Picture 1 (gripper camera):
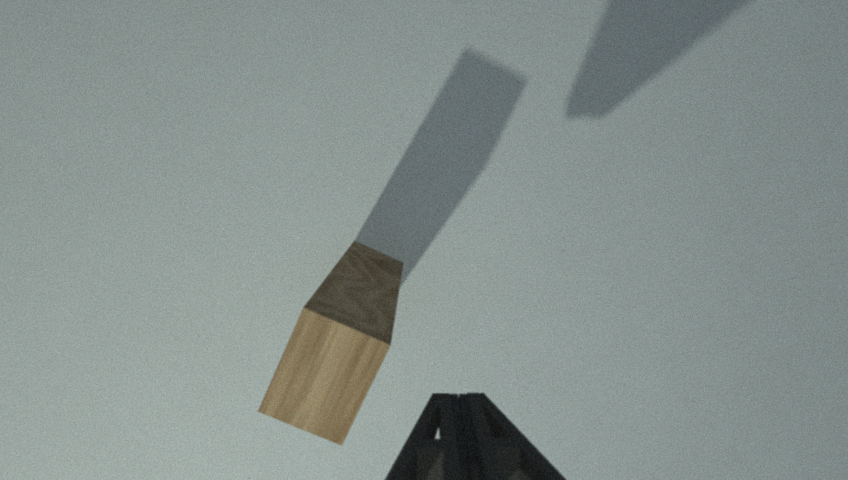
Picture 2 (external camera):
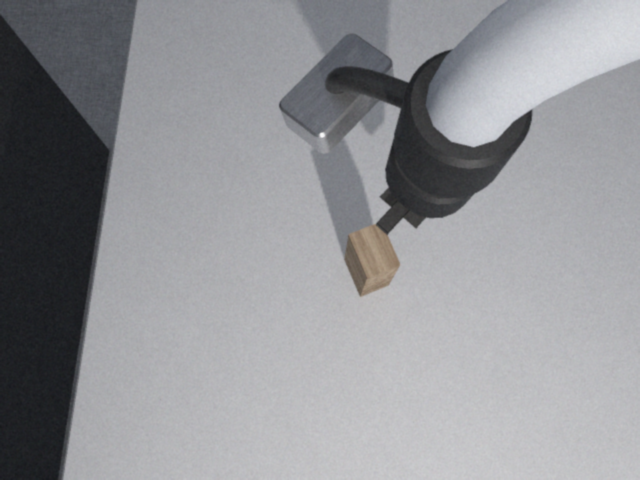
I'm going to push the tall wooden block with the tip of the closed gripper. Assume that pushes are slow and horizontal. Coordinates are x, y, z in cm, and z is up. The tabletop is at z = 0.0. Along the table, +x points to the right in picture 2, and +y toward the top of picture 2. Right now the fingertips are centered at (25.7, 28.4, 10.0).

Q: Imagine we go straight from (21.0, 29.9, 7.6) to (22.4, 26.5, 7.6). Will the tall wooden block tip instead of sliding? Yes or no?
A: Yes
